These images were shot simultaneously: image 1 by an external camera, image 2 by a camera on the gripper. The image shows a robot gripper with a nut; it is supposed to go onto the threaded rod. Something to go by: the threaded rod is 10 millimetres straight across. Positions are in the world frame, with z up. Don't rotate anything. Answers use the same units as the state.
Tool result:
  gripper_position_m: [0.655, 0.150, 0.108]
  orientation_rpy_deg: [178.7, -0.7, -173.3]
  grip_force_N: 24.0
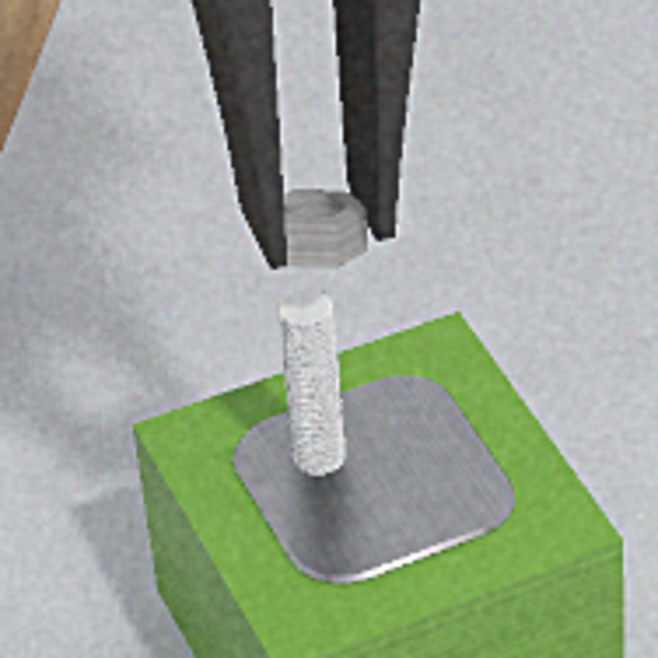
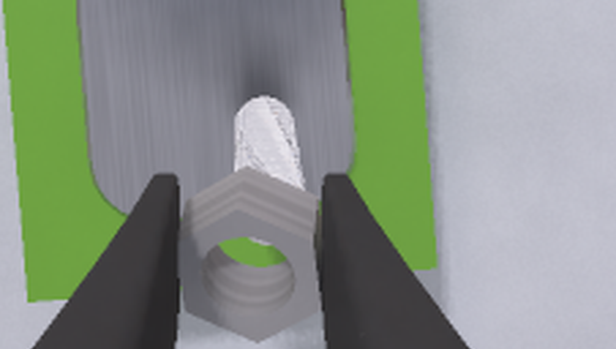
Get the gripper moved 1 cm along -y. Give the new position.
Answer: [0.655, 0.140, 0.108]
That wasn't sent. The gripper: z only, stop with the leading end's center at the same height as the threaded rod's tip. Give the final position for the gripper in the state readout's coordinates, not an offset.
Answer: [0.655, 0.150, 0.093]
